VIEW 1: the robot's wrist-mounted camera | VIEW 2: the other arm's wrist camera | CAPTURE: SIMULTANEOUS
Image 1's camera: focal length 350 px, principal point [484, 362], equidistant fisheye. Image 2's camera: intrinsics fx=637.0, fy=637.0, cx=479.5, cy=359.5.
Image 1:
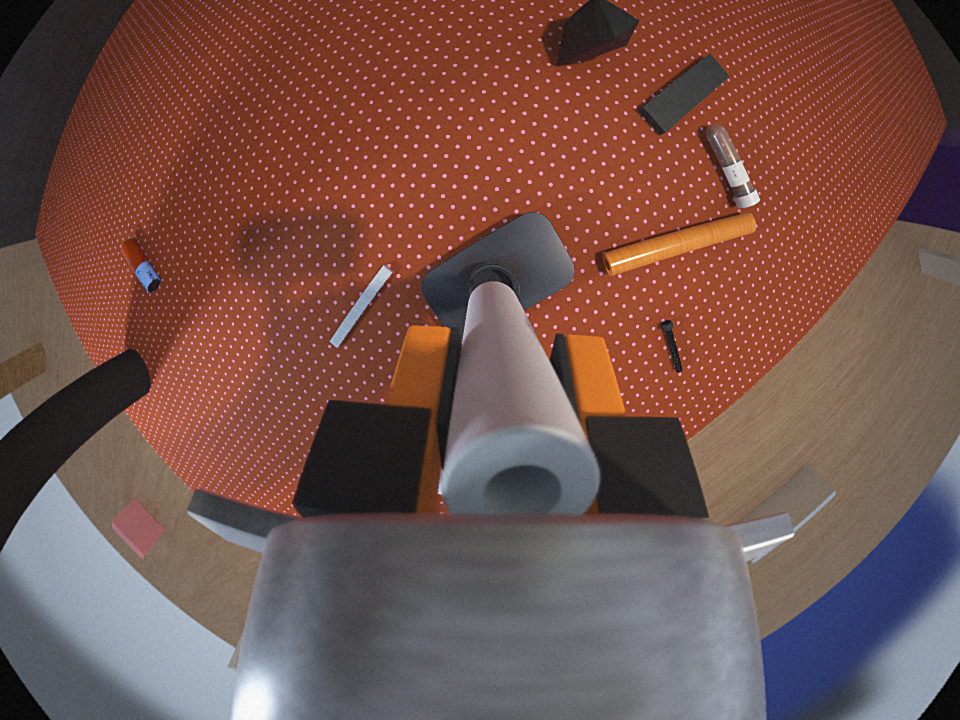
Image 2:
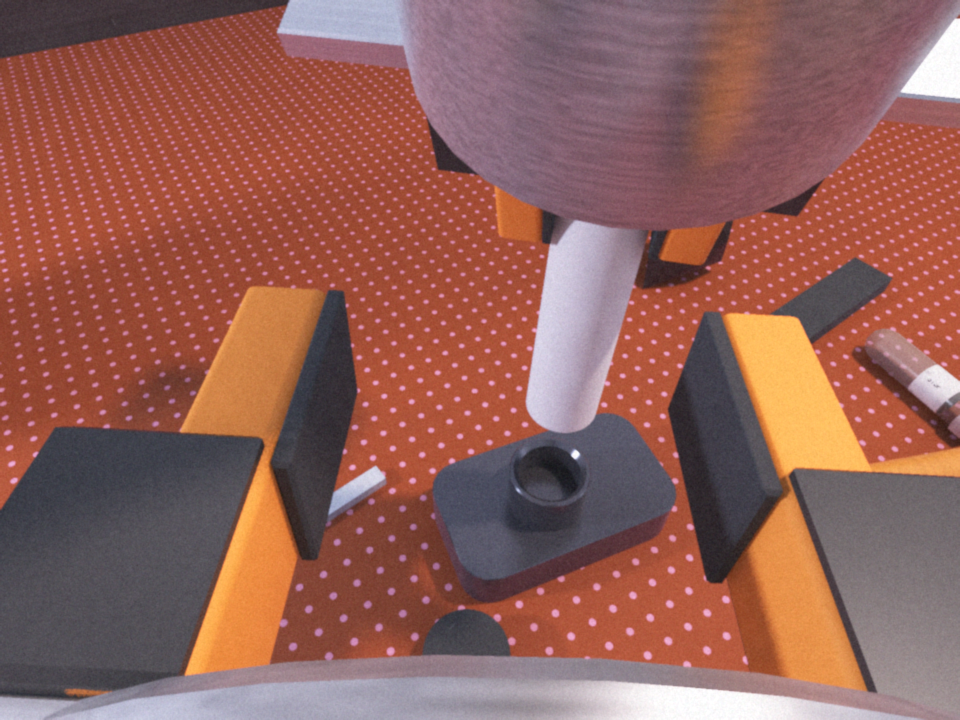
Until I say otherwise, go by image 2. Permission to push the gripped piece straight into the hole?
Yes. It's lined up and straight, so slide it straight in.
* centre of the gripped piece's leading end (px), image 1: [493, 306]
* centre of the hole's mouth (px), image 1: [492, 290]
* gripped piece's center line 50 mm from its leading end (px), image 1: [498, 340]
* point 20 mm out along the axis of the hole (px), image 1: [493, 297]
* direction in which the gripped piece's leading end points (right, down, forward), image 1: [-0.01, -0.37, 0.93]
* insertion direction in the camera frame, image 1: [0.02, -0.37, 0.93]
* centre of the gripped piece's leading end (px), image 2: [561, 403]
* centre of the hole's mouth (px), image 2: [550, 469]
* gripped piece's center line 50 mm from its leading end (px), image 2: [587, 287]
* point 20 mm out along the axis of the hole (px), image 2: [555, 438]
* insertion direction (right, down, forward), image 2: [-0.01, 0.67, 0.74]
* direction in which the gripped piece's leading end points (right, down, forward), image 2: [-0.04, 0.67, 0.75]
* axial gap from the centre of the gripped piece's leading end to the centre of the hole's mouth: 39 mm
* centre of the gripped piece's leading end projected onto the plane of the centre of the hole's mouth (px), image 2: [549, 470]
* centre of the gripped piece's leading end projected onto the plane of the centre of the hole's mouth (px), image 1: [492, 291]
